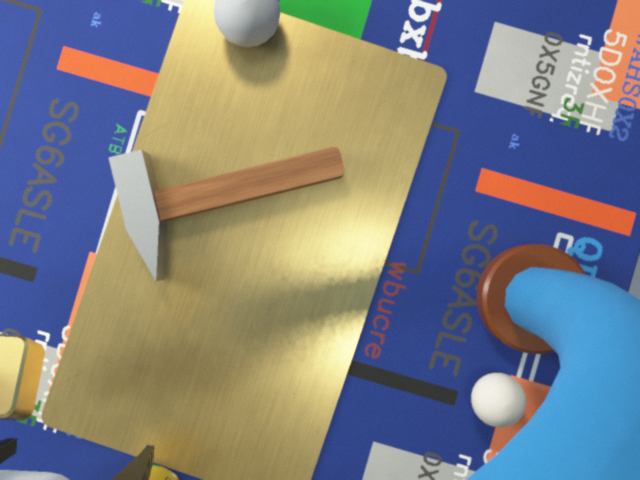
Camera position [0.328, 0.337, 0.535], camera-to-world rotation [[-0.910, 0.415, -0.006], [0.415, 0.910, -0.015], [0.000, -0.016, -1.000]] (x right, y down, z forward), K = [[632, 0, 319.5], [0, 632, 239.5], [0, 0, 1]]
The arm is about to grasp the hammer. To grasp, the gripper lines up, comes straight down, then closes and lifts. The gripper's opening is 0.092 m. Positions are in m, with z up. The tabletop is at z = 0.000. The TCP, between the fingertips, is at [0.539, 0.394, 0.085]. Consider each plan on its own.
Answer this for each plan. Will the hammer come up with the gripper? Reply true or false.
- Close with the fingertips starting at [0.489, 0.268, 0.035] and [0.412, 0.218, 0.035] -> false
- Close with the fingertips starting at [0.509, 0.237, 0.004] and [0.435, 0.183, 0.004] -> false
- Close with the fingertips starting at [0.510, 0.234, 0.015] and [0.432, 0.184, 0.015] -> false
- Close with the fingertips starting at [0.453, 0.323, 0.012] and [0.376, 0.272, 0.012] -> false
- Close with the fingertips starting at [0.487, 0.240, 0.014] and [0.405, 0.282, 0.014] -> true
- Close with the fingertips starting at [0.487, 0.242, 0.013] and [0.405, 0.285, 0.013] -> true
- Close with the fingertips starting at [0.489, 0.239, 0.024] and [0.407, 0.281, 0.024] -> true
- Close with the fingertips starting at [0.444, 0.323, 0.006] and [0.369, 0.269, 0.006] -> false
